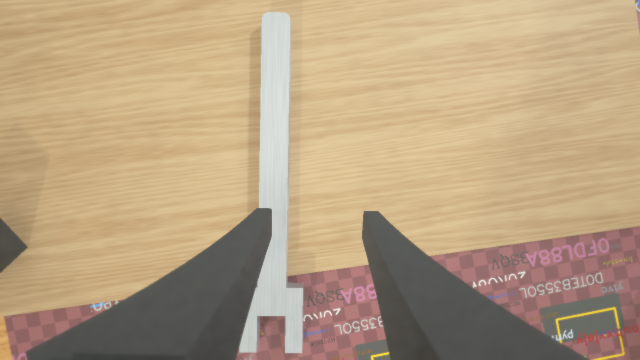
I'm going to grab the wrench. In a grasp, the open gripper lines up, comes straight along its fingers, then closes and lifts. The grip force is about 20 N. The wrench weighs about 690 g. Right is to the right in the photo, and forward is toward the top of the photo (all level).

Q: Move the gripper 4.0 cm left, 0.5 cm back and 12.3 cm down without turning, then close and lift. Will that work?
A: Yes
